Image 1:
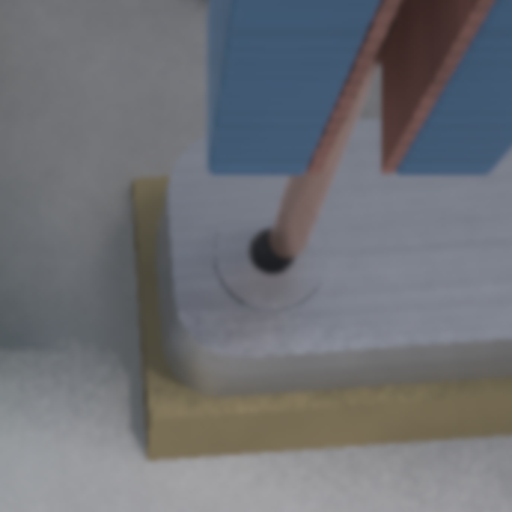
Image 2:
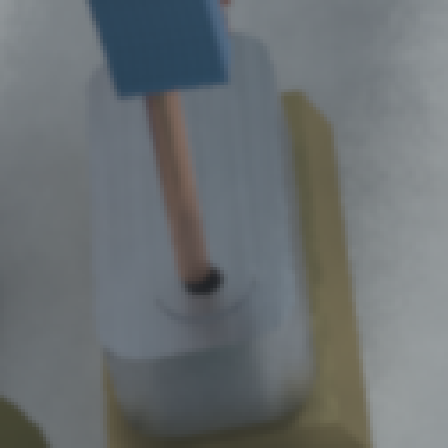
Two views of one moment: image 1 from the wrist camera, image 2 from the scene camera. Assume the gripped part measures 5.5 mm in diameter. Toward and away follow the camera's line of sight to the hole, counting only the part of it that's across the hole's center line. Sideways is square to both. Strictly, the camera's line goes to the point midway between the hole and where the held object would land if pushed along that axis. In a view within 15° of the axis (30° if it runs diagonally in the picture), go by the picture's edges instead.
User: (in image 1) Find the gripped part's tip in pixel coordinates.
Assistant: (289, 238)
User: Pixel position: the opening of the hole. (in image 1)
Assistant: (272, 251)
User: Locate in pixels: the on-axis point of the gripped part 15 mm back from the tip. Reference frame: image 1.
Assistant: (302, 199)
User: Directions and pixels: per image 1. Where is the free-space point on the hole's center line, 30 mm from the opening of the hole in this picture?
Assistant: (318, 148)
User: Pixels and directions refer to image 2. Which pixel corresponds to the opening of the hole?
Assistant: (204, 280)
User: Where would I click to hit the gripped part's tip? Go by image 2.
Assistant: (193, 269)
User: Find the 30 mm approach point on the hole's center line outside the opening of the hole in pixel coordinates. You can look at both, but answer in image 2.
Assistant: (166, 146)
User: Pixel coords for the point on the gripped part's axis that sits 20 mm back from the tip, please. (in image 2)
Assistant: (178, 187)
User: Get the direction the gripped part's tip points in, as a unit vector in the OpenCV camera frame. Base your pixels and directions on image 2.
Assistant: [0.10, 0.67, 0.74]
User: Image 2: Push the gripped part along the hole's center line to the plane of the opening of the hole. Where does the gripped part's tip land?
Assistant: (194, 271)
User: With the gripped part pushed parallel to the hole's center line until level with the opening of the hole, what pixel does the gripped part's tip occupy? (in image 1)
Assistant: (288, 239)
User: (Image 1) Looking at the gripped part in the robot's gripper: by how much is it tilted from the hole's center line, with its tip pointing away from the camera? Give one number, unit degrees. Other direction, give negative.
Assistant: +6
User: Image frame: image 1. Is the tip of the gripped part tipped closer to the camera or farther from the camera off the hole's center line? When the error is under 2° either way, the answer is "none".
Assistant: farther
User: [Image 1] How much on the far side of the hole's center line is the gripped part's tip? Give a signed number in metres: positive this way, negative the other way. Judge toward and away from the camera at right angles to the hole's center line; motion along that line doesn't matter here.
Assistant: +0.0025
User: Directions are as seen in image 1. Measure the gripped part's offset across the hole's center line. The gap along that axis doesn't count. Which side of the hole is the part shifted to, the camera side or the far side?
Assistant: The far side, 2.5 mm.
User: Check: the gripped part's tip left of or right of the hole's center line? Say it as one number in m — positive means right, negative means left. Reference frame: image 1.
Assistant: +0.0014
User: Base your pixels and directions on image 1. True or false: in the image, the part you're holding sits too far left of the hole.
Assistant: False
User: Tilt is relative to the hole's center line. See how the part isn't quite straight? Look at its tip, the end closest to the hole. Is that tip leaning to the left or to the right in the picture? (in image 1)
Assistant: Right
